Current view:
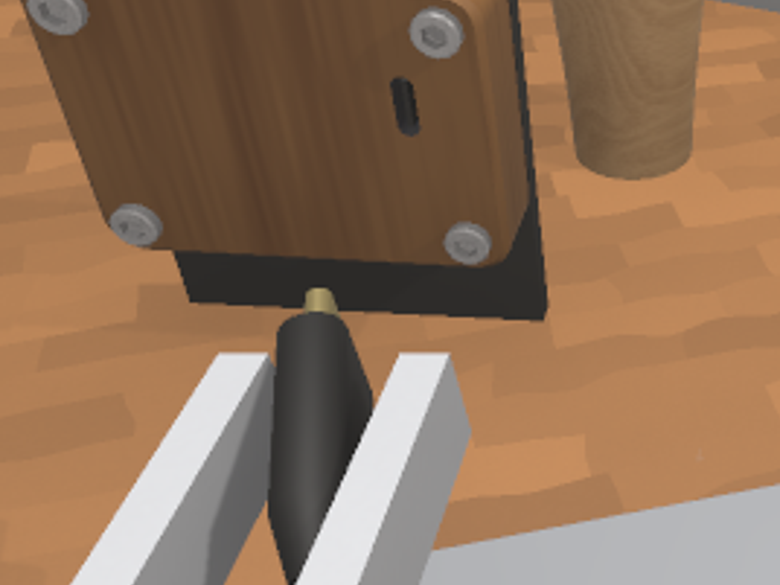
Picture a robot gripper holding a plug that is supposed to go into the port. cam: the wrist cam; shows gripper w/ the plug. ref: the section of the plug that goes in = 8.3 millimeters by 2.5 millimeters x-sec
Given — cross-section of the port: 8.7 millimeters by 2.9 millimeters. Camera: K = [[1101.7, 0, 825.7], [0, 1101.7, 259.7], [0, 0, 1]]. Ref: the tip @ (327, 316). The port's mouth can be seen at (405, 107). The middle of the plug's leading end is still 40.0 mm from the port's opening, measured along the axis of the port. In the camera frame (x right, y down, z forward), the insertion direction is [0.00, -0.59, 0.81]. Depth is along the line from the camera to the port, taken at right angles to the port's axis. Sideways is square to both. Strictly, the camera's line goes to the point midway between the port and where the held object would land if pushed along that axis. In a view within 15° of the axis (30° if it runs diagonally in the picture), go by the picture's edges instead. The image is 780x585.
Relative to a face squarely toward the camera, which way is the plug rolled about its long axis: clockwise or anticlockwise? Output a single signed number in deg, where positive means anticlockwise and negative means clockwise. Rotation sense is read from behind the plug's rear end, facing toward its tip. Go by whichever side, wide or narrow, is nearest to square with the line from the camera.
15

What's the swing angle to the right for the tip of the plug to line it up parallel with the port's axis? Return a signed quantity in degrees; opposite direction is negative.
18

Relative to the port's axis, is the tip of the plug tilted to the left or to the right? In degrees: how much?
left, 18°

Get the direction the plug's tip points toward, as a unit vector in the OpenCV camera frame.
[-0.32, -0.63, 0.71]

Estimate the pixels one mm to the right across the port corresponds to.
8.3

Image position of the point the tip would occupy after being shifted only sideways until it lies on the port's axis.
(284, 296)

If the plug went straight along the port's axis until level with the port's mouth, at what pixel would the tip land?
(437, 124)
